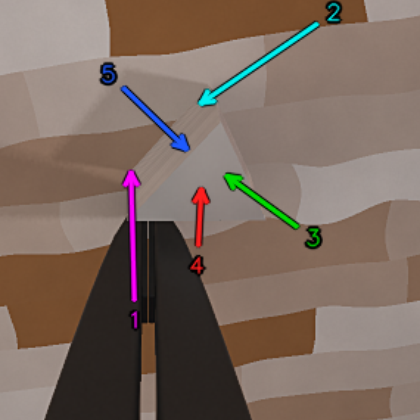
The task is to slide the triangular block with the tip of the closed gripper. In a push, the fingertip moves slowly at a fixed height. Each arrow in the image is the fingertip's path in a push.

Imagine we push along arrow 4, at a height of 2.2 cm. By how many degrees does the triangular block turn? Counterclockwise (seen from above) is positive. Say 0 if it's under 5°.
0
